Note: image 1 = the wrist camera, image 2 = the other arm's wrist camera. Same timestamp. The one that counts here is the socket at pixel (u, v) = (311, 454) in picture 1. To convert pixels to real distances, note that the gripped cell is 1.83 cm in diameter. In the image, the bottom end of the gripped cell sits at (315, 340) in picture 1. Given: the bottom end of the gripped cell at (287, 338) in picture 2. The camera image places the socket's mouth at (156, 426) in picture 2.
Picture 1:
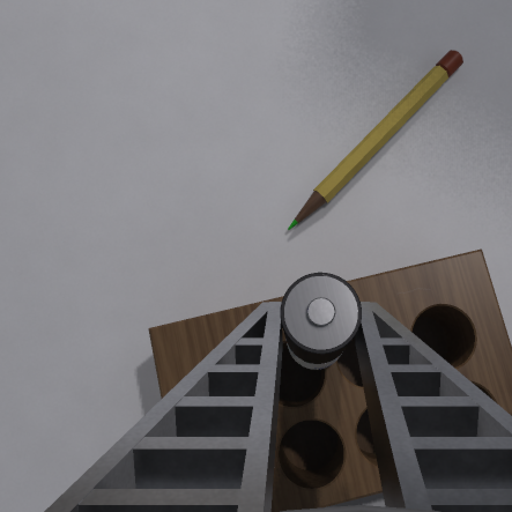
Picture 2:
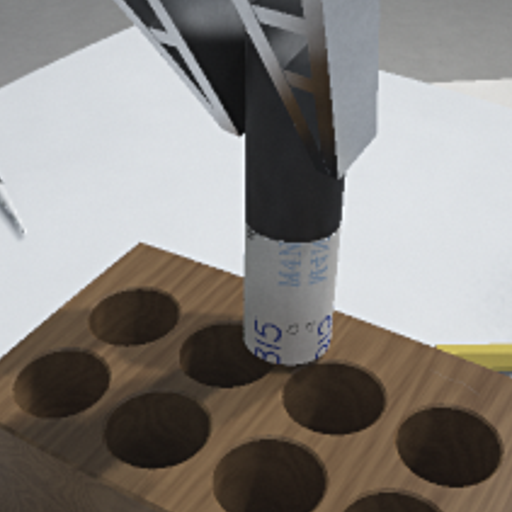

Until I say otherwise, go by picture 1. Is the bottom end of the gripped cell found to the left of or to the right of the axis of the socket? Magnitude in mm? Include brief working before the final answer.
Leading end at (315, 340), socket at (311, 454)
Gap along the axis ≈ 1.9 mm
Pushed straight in, it lands at (315, 340)
Its miss has a component of 4.7 px right
Scale that way ≈ 3.14 px/mm
Offset = 4.7 / 3.14 = 1.5 mm
Answer: Right, 1.5 mm
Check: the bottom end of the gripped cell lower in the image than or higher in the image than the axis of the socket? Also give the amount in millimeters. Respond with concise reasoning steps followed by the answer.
Leading end at (315, 340), socket at (311, 454)
Gap along the axis ≈ 1.9 mm
Pushed straight in, it lands at (315, 340)
Its miss has a component of 113.1 px toward the top of the picture
Scale that way ≈ 3.24 px/mm
Offset = 113.1 / 3.24 = 34.9 mm
Answer: Higher, 34.9 mm
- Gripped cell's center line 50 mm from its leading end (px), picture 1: (319, 320)
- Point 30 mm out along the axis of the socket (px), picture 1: (312, 467)
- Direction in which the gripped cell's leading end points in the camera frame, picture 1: [0.00, 0.26, 0.97]
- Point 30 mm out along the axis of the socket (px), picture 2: (140, 303)
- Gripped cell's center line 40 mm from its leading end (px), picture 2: (295, 167)
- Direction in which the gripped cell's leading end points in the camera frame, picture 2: [0.02, 0.71, 0.70]
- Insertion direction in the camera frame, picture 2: [0.05, 0.69, 0.72]
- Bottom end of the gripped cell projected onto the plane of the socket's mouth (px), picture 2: (286, 344)
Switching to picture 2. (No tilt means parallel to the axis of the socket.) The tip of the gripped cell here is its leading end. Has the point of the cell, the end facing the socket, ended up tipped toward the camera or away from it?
Toward the camera
